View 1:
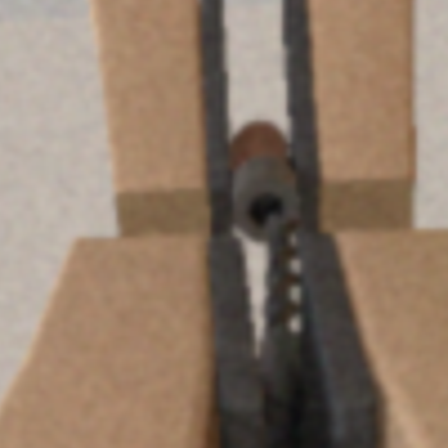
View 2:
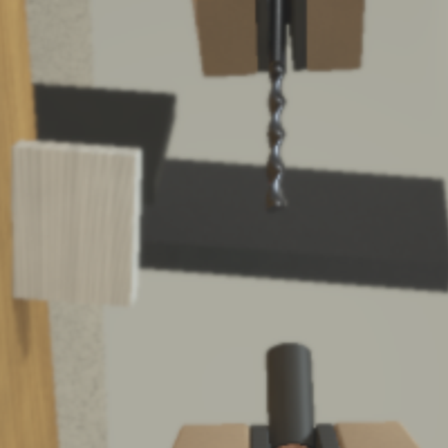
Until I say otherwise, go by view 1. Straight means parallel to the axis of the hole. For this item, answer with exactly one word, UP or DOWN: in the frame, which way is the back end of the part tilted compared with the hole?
DOWN
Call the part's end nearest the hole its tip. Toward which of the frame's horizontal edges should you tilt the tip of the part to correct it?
Toward the bottom edge
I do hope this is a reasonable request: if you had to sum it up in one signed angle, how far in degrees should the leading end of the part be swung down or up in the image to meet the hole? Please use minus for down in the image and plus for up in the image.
-6°
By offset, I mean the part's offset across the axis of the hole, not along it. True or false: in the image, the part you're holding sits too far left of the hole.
False
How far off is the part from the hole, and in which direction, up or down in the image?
3 mm up
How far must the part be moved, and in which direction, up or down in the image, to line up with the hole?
3 mm down
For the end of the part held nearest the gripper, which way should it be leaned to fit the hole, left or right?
right
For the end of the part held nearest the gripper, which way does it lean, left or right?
left
